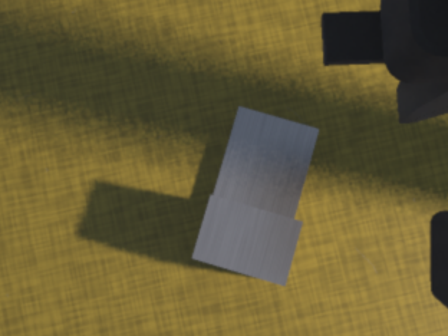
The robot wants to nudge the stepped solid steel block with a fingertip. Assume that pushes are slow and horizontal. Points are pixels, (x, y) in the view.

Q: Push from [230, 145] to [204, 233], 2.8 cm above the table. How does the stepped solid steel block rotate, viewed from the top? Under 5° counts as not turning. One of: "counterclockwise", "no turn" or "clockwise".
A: counterclockwise

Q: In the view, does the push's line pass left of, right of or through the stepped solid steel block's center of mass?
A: Left of it

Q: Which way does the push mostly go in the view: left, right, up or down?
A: down
